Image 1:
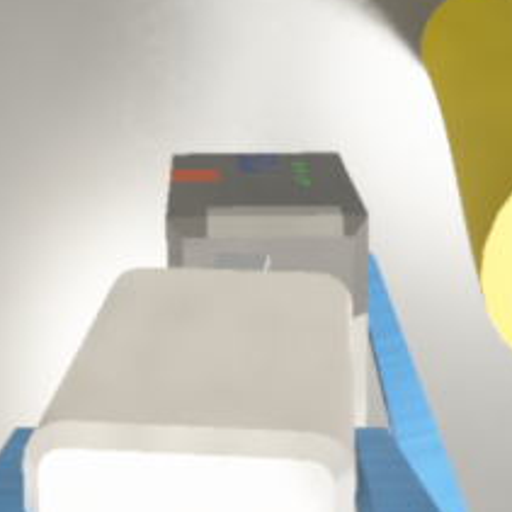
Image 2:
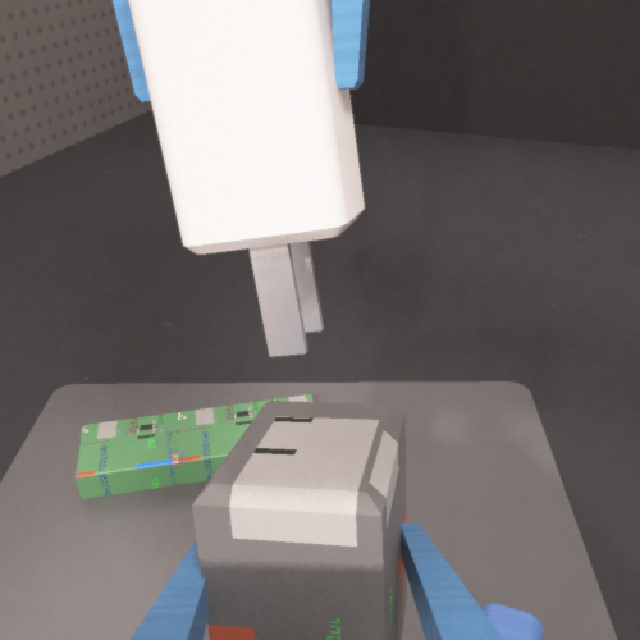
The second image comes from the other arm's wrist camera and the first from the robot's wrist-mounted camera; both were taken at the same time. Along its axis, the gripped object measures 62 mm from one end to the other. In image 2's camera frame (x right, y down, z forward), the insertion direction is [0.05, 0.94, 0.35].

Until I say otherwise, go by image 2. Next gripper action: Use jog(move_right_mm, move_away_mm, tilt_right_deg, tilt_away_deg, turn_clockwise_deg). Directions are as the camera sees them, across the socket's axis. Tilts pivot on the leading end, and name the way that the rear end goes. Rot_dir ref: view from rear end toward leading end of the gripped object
jog(-3.4, -9.1, 6, -1, -1)
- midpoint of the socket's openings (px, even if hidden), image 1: x=233, y=343
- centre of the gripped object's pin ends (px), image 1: x=242, y=306
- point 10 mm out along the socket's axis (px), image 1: x=234, y=370
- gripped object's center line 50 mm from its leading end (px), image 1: x=201, y=494
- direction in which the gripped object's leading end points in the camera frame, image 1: [0.09, -0.23, 0.97]
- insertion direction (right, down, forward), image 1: [-0.01, -0.22, 0.98]
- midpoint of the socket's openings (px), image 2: x=284, y=434
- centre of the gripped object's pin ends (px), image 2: x=298, y=343
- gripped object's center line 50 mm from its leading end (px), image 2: x=243, y=27
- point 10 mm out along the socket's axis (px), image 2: x=280, y=379
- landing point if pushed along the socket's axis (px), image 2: x=302, y=412
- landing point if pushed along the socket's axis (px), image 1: x=239, y=275

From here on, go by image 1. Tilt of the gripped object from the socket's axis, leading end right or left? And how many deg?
right, 6°

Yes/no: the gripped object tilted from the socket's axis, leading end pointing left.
no
